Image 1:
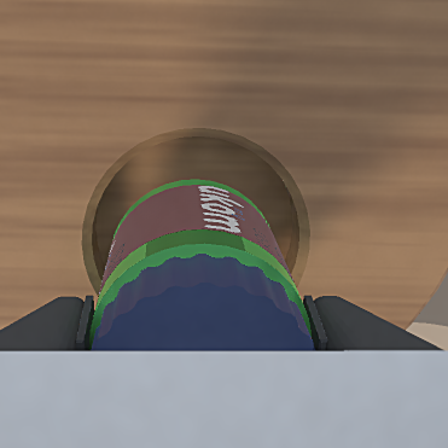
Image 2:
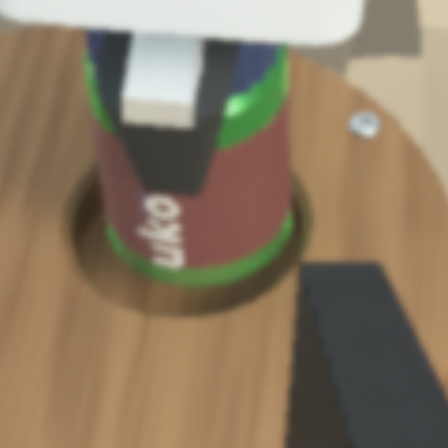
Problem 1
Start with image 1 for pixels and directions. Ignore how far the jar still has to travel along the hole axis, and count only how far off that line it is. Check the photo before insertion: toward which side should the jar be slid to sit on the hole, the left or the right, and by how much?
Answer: The right, 0.9 mm

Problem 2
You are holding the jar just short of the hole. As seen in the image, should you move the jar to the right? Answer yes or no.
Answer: Yes

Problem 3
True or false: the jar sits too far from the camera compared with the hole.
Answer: True

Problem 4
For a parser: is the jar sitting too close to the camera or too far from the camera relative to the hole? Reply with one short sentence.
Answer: It is too far from the camera.
